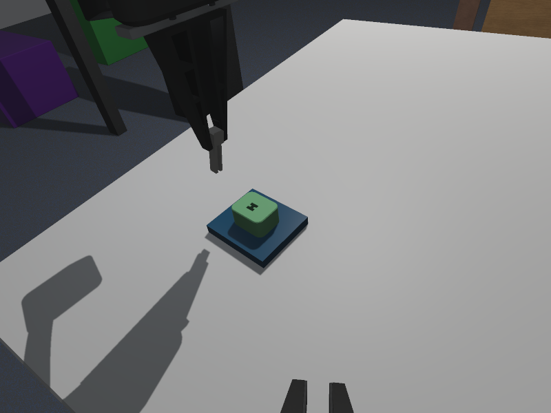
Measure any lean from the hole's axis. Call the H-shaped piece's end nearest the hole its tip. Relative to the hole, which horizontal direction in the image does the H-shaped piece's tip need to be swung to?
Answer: Right
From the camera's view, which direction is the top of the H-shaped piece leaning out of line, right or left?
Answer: Right
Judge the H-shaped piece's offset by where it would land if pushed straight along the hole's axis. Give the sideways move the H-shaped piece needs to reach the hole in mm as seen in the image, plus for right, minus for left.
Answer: +26 mm
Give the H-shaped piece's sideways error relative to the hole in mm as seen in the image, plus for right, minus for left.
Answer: -26 mm
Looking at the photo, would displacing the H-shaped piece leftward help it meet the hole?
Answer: No
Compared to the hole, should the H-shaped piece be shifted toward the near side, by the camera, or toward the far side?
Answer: Toward the near side, 25 mm.
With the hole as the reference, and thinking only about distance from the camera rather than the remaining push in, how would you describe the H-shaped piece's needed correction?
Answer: Closer to the camera
